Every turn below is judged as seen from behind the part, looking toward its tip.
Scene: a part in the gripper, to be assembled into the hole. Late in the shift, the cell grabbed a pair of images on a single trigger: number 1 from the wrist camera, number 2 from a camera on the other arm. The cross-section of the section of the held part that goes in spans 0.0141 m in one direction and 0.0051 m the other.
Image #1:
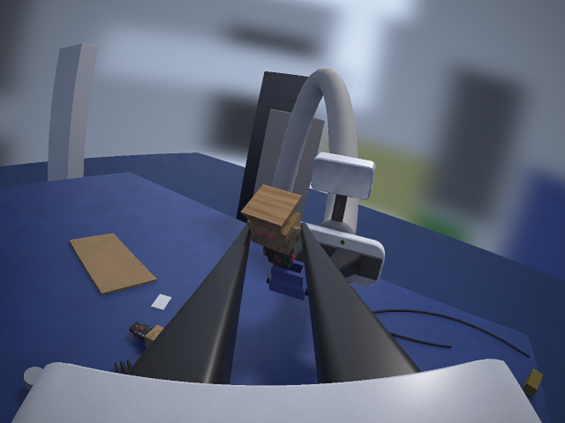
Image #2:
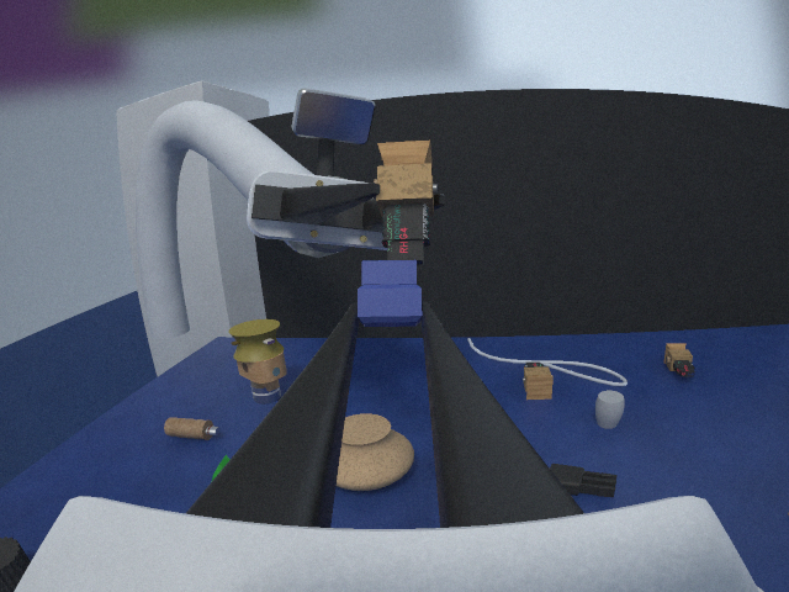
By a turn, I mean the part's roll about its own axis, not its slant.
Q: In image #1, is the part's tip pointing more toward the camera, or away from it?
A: Away

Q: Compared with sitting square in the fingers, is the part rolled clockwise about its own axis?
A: Yes
